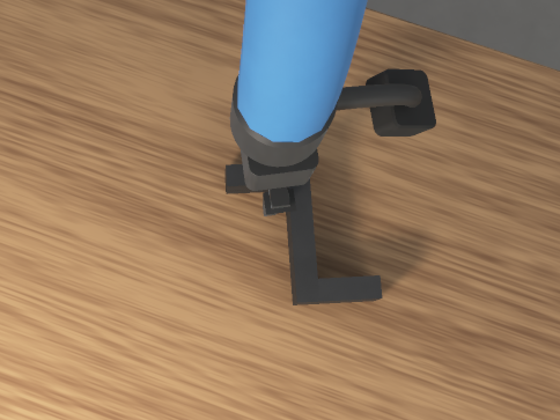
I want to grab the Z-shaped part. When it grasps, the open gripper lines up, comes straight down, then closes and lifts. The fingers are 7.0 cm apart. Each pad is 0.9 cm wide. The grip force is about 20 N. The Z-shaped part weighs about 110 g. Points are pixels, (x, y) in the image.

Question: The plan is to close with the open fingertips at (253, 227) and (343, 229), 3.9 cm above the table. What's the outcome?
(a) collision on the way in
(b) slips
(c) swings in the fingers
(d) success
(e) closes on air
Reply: e
